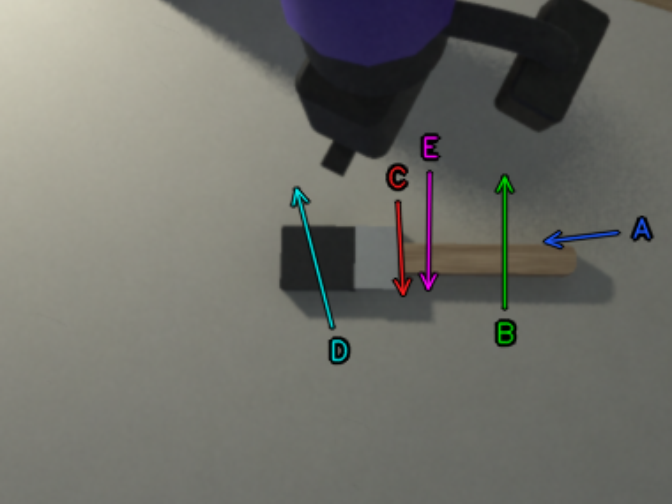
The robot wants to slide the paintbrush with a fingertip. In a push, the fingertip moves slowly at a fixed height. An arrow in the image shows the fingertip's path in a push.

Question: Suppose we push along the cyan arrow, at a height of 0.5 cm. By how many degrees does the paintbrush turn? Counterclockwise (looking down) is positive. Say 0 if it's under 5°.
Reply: -37
